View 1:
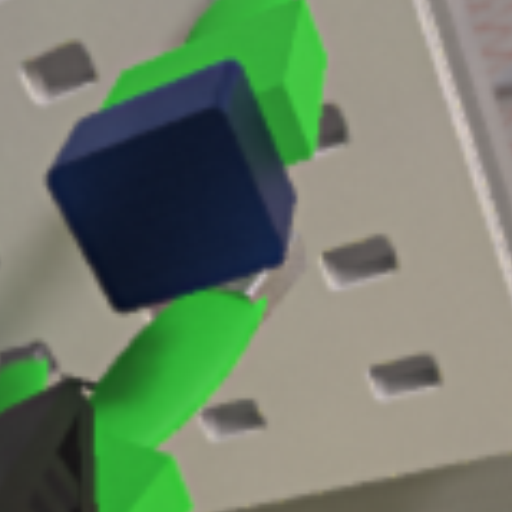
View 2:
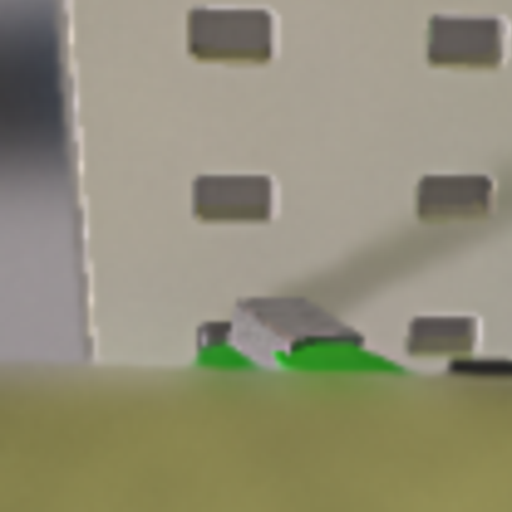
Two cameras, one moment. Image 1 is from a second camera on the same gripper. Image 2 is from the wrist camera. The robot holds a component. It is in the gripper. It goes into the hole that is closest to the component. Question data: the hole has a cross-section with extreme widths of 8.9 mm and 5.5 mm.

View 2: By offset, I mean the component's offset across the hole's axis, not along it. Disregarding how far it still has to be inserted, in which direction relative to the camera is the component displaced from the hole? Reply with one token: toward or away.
away
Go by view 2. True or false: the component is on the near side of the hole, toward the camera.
False
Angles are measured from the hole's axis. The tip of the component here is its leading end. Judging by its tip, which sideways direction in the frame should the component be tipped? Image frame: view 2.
Right
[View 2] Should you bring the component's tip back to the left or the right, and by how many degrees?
The right, 27°
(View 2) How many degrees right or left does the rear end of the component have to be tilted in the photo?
27° left.
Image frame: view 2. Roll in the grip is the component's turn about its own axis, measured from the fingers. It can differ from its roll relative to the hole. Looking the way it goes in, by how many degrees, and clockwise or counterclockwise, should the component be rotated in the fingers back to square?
It should be rotated 15° counterclockwise back to square.
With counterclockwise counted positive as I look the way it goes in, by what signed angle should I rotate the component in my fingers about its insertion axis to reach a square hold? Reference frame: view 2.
15°
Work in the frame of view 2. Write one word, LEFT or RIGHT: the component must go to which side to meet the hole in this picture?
LEFT
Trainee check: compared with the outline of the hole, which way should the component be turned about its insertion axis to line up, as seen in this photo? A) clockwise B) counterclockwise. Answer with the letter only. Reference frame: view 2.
B
